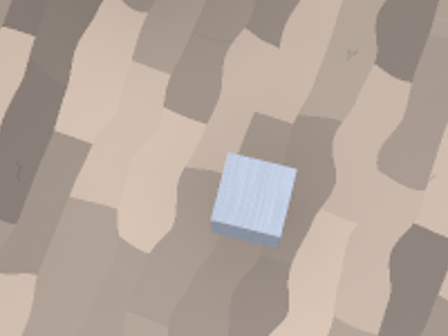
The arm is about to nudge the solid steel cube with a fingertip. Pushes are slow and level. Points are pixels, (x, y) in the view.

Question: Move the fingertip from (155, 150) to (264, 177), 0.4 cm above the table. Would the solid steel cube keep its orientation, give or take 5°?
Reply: No
